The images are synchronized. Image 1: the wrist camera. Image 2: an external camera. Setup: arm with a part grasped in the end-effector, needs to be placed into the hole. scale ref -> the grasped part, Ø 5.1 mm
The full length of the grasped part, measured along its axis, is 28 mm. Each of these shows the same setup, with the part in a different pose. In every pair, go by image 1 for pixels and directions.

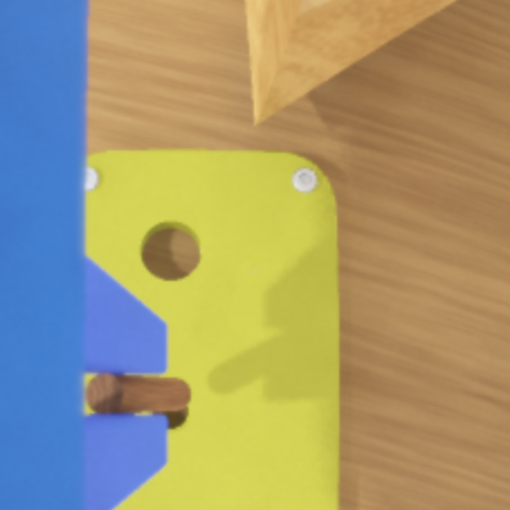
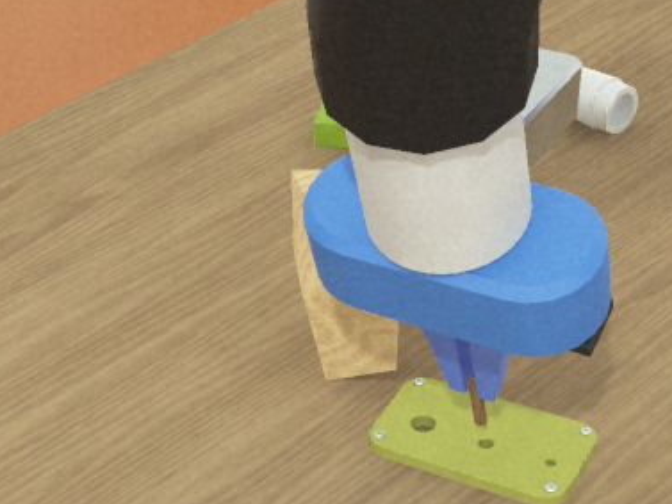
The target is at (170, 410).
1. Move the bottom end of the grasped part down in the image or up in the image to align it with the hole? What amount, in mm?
Down, 2 mm
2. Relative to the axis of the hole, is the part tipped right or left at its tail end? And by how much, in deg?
Left, 18°
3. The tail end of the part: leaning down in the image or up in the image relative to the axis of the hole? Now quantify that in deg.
Down, 1°
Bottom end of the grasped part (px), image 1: (175, 394)
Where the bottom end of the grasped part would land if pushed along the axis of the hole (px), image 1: (175, 395)

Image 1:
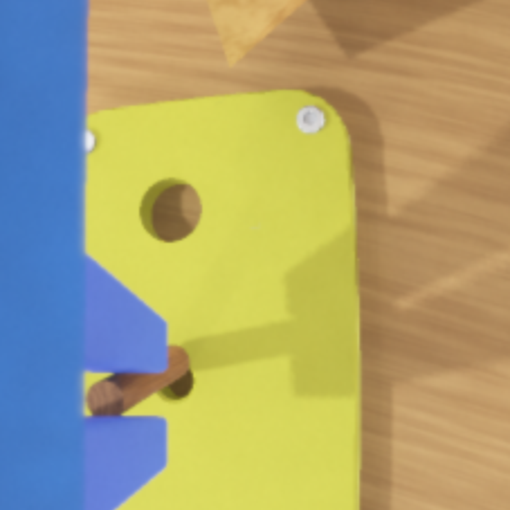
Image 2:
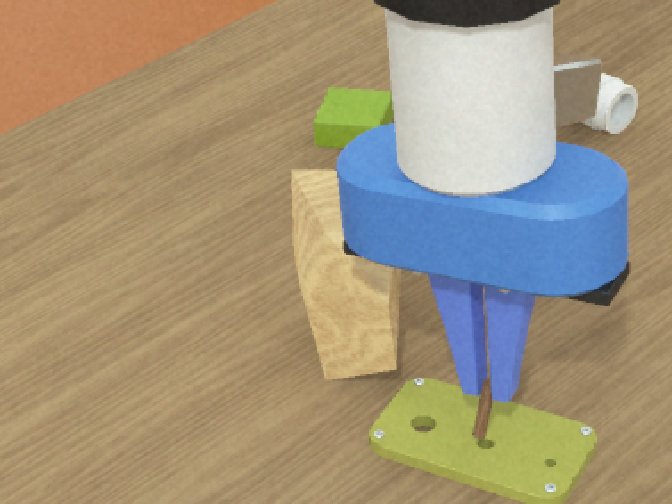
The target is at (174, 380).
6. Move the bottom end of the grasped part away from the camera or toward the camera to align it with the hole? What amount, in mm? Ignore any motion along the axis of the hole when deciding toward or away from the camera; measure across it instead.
Away, 1 mm
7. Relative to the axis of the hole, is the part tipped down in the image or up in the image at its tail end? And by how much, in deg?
Down, 8°
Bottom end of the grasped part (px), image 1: (173, 361)
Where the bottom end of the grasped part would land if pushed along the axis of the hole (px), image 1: (178, 360)

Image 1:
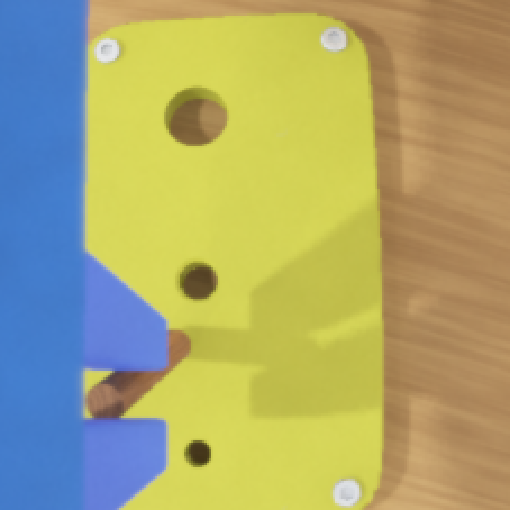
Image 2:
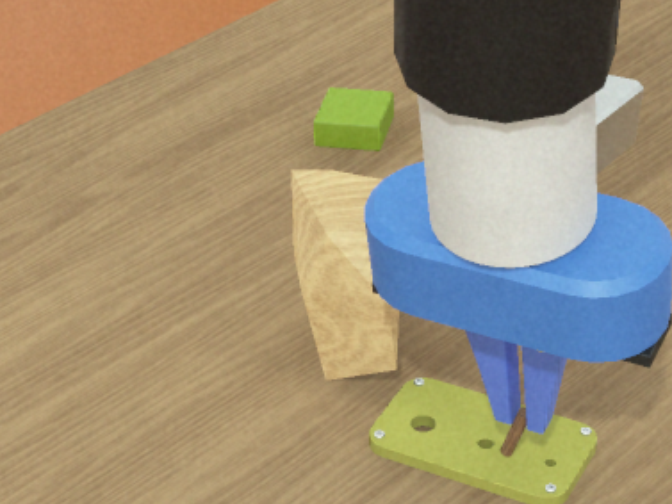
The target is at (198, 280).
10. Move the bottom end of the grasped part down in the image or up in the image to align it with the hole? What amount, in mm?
Up, 10 mm
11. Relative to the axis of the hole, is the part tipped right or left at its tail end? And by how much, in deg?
Left, 10°
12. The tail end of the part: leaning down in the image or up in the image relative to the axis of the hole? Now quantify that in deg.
Down, 18°
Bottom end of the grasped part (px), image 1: (175, 344)
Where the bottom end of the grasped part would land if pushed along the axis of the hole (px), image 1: (177, 345)

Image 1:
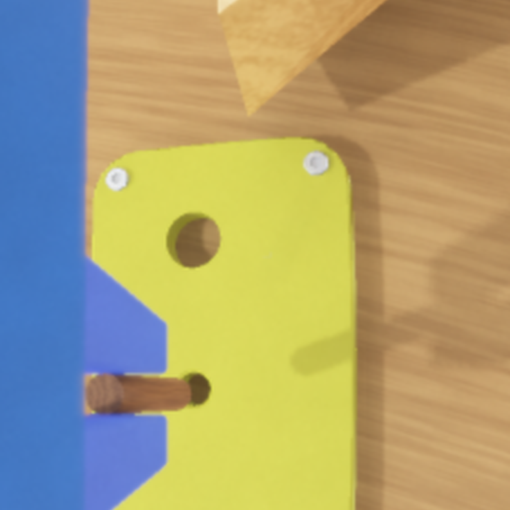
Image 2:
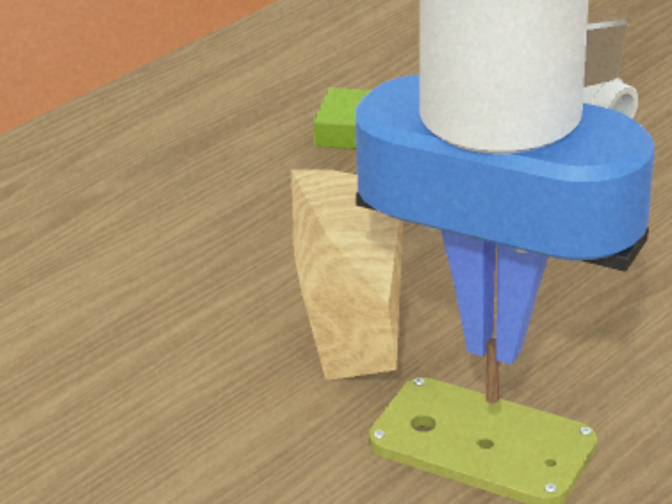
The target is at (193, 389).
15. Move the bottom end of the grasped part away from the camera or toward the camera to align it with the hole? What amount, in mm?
Away, 3 mm
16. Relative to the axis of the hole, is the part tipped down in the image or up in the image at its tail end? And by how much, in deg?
0°
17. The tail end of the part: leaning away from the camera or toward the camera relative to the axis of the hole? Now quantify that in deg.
0°
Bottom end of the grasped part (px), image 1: (175, 394)
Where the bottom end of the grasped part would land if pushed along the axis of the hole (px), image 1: (210, 394)

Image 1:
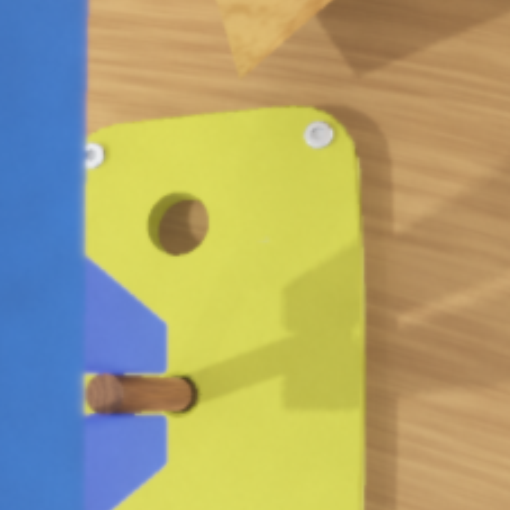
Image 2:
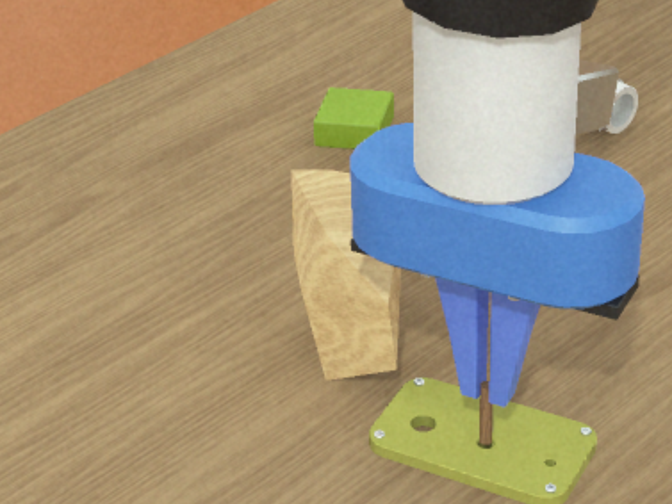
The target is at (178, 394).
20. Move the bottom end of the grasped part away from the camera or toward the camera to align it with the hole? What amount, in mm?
0 mm
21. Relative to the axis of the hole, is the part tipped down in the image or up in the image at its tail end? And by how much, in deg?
0°
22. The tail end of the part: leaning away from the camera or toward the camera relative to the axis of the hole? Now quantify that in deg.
0°
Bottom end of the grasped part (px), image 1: (175, 394)
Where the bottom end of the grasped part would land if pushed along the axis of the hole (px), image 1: (178, 394)

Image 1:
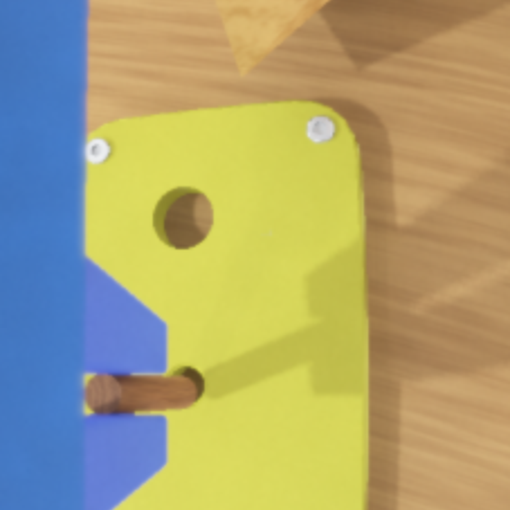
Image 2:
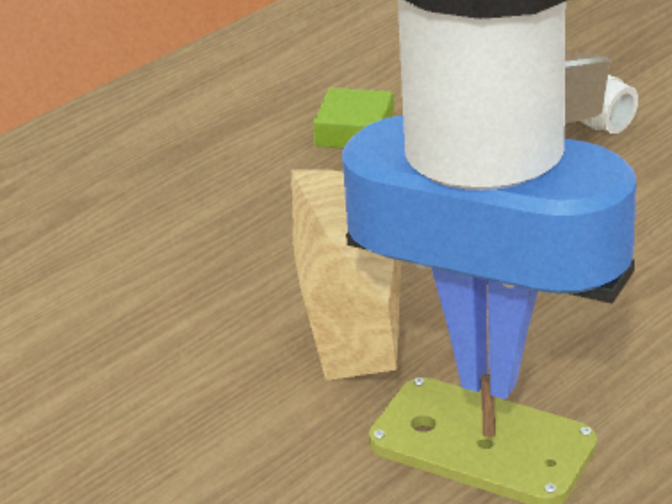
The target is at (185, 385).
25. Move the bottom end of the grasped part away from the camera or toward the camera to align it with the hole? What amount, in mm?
Away, 1 mm
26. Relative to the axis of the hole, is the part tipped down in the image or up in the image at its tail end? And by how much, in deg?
Up, 2°
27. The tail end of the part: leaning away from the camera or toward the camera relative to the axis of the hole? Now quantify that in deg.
Away, 1°
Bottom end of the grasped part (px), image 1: (181, 392)
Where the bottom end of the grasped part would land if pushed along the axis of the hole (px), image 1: (190, 391)
